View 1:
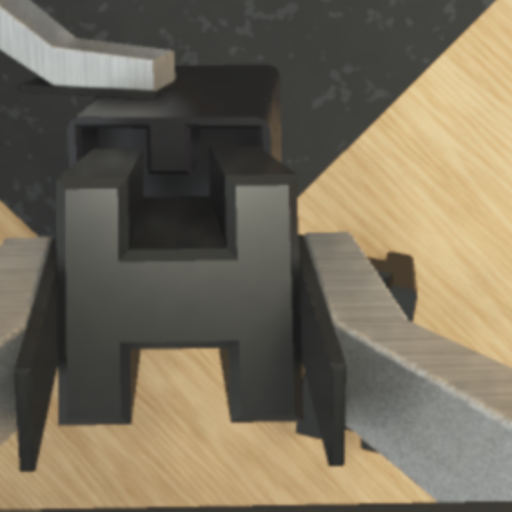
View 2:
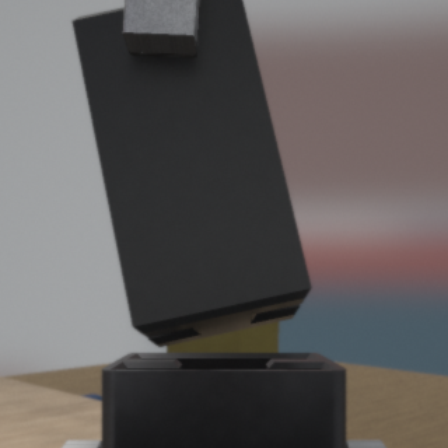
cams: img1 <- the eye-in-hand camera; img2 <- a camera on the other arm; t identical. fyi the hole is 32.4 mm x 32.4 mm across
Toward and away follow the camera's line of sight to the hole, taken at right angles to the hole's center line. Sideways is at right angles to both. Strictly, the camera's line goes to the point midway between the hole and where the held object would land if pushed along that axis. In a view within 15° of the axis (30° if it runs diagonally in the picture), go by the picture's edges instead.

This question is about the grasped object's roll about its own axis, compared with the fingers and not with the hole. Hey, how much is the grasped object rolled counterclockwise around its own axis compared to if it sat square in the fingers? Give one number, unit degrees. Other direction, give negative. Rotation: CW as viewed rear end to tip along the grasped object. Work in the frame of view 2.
0

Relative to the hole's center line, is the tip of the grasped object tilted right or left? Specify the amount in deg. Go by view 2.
Right, 12°

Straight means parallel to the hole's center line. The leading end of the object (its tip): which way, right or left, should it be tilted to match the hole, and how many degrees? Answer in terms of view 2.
Left, 12°

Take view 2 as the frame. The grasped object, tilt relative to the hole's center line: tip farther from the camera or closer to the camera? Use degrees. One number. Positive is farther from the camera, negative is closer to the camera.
-9

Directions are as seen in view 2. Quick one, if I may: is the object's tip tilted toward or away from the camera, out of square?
Toward

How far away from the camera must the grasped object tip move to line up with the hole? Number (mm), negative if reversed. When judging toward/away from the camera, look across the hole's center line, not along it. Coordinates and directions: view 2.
-2

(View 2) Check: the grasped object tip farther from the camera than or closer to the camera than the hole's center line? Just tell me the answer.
Farther
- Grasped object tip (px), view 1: (177, 229)
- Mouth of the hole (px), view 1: (170, 215)
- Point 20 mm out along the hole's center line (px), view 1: (152, 258)
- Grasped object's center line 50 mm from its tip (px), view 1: (178, 290)
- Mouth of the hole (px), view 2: (224, 360)
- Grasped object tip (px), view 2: (225, 325)
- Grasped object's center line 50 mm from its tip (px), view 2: (168, 67)
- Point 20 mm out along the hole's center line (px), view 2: (224, 245)
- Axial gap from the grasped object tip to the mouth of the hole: 6 mm
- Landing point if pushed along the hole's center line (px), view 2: (225, 359)
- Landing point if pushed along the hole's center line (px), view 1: (182, 217)

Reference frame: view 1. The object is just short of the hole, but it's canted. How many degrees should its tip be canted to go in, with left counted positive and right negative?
-3°

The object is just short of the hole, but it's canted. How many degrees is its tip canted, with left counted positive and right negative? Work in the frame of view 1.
+3°
